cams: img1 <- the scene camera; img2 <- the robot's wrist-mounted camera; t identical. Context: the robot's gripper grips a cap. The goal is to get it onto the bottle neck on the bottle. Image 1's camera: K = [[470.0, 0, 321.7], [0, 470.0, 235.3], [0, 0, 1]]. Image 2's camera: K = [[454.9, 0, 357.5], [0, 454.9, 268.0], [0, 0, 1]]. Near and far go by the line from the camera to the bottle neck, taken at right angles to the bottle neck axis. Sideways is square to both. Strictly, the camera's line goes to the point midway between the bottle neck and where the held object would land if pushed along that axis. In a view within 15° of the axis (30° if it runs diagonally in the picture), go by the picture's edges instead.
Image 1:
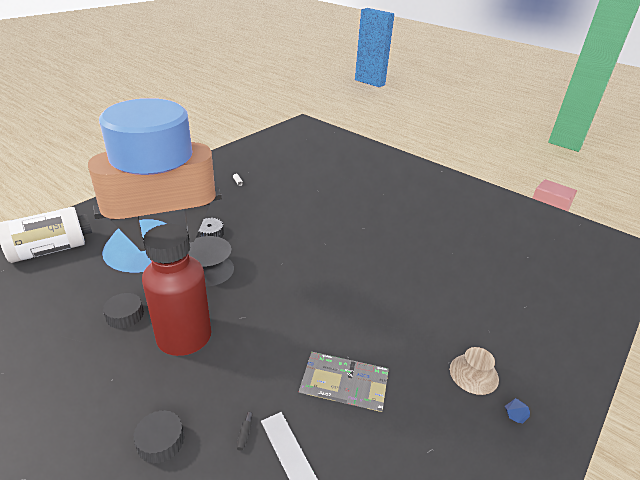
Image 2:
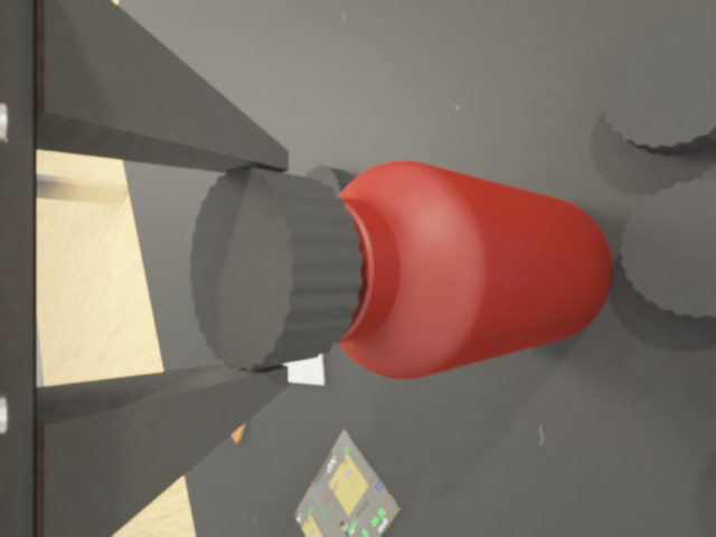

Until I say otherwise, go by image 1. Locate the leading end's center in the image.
[168, 249]

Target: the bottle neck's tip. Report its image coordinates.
[169, 254]

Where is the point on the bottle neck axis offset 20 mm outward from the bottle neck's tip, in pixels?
[166, 238]

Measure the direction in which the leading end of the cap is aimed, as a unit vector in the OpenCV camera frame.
[-0.05, 0.81, 0.59]

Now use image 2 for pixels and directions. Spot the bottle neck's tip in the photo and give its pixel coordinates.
[317, 270]

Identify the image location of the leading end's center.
[299, 268]

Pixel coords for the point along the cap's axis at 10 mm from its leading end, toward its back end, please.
[261, 268]

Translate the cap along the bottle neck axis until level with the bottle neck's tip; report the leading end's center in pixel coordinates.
[318, 268]

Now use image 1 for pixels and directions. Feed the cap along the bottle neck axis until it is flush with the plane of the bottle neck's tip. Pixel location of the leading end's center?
[169, 254]

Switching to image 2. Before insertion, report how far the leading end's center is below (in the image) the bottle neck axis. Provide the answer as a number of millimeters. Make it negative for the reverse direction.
0

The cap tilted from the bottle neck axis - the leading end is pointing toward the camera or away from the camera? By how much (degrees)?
0°

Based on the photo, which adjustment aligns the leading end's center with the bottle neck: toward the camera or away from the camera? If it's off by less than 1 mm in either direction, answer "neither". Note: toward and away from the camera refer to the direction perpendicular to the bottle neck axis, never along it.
neither

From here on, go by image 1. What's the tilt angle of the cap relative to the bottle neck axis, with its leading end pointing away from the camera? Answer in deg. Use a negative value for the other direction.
0
